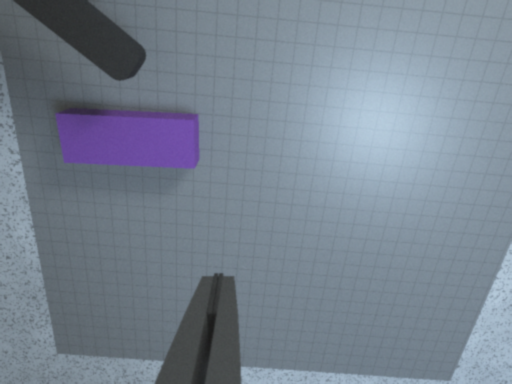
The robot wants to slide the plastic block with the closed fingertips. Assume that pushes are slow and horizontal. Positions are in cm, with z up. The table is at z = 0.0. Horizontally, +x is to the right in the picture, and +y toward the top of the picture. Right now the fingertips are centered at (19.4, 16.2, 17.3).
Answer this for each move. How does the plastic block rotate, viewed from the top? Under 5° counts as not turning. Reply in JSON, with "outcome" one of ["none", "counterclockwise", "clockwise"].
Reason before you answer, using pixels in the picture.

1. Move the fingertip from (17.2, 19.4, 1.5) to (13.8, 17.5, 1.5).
Center of mass: (132, 138)
Path: (209, 91) to (159, 121)
The line of the push goes through the center of mass.
The fingertip meets that side 58° from head-on, so it slides along it, and the force ends up left of the center of mass.
That turns it clockwise.
Answer: {"outcome": "clockwise"}
